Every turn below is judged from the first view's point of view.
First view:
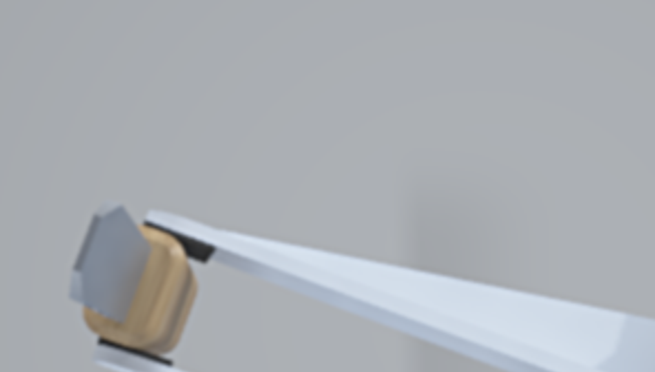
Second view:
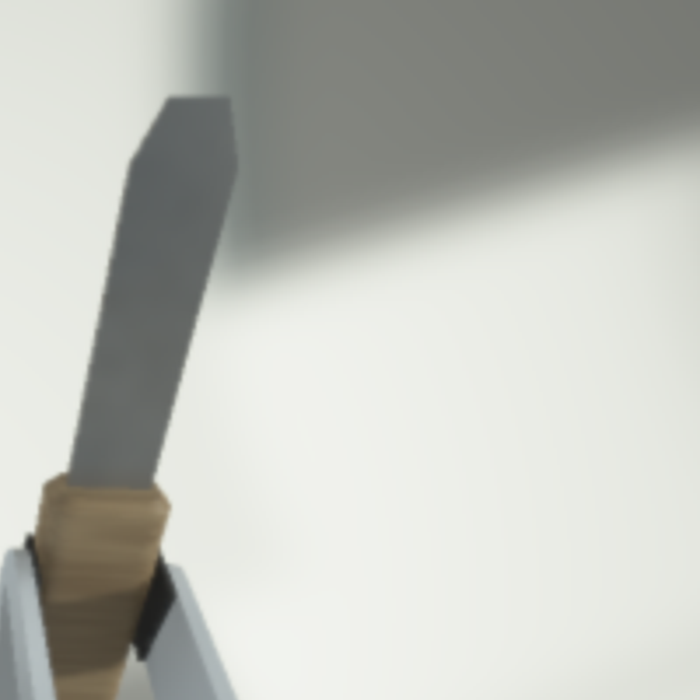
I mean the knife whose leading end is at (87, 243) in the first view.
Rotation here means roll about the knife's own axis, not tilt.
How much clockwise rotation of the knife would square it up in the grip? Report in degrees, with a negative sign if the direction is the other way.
0

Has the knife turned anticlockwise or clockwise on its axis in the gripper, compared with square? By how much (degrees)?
0°
